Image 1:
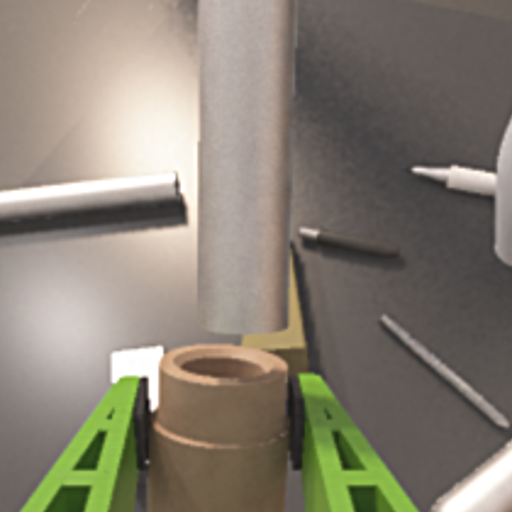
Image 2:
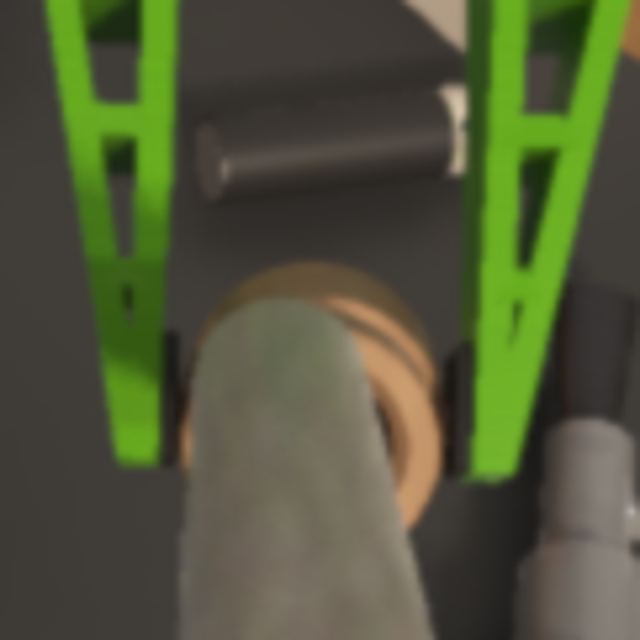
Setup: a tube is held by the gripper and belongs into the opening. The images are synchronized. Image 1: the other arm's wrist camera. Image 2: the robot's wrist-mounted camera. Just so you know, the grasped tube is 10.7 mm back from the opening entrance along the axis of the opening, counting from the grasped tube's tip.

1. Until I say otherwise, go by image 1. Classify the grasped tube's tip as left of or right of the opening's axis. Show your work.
Tip at (243, 325), opening at (223, 362)
Gap along the axis ≈ 10.7 mm
Pushed straight in, it lands at (240, 376)
Its miss has a component of 18.0 px right
Scale that way ≈ 4.83 px/mm
Offset = 18.0 / 4.83 = 3.7 mm
Final answer: Right

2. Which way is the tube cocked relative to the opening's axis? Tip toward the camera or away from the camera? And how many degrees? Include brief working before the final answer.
If it were straight, the tube would be seen about 76° from end-on
It's seen about 79° from end-on
Its back end leans 79 - 76 = 3° away from the camera, so its tip points toward the camera
Final answer: Toward, 3°

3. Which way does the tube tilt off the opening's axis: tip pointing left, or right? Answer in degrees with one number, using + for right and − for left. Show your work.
Tip at (243, 325)
50 mm back along its center line: (246, 57)
If it were straight, that would be at (258, 55)
The difference has a component of 11.6 px left
At about 5.51 px/mm, that's 11.6 / 5.51 = 2.1 mm
Its back end leans asin(2.1 / 50) = 2° that way, so its tip points right
Final answer: 2

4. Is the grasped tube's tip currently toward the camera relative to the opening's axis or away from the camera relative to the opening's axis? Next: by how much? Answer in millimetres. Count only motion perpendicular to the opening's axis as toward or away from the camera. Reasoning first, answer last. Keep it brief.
Tip at (243, 325), opening at (223, 362)
Gap along the axis ≈ 10.7 mm
Pushed straight in, it lands at (240, 376)
Its miss has a component of 13.6 px toward the camera
Scale that way ≈ 1.48 px/mm
Offset = 13.6 / 1.48 = 9.2 mm
Final answer: Toward, 9.2 mm
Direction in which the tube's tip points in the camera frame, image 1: [-0.01, 0.98, 0.18]
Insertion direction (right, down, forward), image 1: [-0.05, 0.97, 0.23]
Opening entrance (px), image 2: (309, 449)
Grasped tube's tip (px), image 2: (279, 381)
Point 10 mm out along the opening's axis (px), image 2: (308, 468)
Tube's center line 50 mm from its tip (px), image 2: (291, 511)
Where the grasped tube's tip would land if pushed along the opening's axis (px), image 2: (281, 365)

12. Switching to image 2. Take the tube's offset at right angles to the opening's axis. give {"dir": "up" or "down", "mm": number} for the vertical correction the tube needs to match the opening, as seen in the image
{"dir": "down", "mm": 9.4}

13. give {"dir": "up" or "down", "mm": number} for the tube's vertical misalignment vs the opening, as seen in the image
{"dir": "up", "mm": 9.4}
